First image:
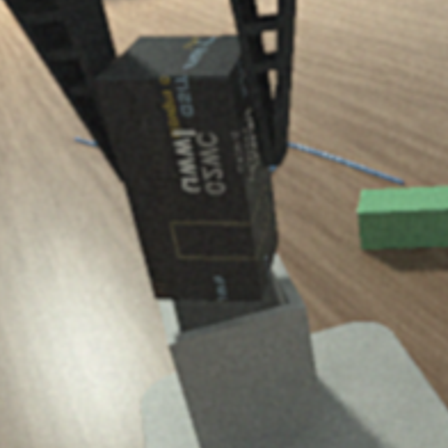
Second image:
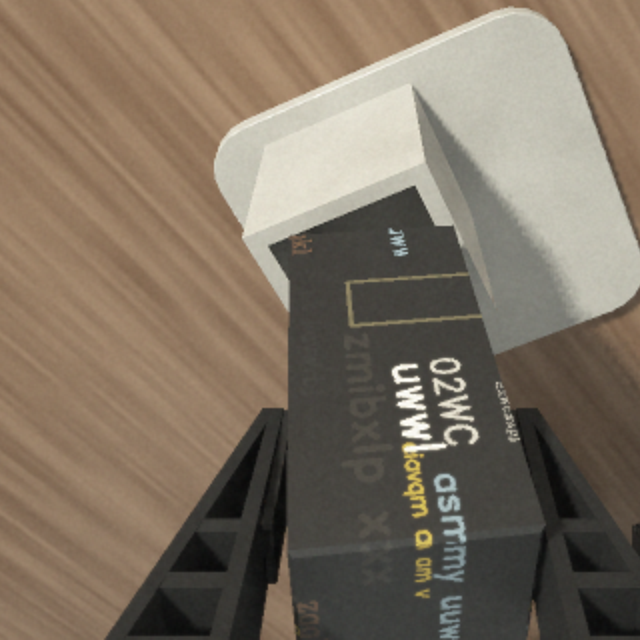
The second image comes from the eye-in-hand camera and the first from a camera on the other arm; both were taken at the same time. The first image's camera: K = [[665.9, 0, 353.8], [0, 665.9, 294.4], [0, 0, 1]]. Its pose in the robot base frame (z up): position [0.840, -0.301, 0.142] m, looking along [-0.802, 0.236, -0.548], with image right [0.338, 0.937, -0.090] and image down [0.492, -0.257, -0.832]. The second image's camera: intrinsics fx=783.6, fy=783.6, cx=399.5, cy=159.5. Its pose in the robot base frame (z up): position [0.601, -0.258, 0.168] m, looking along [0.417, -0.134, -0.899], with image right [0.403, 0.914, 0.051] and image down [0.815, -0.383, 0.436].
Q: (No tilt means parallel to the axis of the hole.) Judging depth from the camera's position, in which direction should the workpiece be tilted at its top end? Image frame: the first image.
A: Away from the camera's position
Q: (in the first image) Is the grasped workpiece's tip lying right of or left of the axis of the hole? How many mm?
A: 0.0 mm
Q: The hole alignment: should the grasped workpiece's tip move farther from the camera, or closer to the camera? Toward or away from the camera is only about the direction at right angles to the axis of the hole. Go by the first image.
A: Closer
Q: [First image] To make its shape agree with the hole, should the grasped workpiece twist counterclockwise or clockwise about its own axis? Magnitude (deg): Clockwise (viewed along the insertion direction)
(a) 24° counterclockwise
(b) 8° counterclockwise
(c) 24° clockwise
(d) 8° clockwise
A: a
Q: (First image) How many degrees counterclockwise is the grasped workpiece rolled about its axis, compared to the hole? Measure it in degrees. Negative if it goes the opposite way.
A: -24
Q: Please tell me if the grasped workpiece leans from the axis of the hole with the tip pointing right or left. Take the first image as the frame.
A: Left
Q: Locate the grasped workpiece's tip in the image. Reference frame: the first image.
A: (220, 270)
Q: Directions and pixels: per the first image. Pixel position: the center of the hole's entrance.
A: (225, 290)
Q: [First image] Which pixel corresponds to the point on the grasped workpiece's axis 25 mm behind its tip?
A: (205, 189)
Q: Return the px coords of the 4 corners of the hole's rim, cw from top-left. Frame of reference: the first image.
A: (166, 279), (264, 254), (290, 303), (179, 333)
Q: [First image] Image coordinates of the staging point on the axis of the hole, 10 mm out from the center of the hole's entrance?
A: (218, 259)
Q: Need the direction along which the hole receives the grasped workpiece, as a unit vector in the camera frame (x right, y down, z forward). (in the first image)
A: [0.09, 0.83, 0.55]
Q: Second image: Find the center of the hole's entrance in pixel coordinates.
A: (374, 277)
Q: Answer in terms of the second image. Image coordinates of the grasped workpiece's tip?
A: (372, 292)
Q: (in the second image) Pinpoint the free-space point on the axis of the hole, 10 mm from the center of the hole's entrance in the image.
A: (375, 309)
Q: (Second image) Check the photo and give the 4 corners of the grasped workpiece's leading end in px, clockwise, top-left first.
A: (292, 236), (449, 226), (444, 342), (301, 353)
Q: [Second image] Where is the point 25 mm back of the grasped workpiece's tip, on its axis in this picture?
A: (387, 397)
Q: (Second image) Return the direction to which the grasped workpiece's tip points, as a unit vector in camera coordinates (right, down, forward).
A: [-0.12, -0.50, 0.86]
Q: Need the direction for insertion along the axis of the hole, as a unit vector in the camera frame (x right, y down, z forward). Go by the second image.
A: [-0.05, -0.44, 0.90]
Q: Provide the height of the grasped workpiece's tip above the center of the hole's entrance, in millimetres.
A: 6.2
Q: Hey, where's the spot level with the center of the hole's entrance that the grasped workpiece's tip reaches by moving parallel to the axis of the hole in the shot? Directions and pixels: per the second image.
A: (372, 273)
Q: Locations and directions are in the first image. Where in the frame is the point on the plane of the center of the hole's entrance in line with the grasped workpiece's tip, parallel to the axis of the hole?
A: (225, 289)
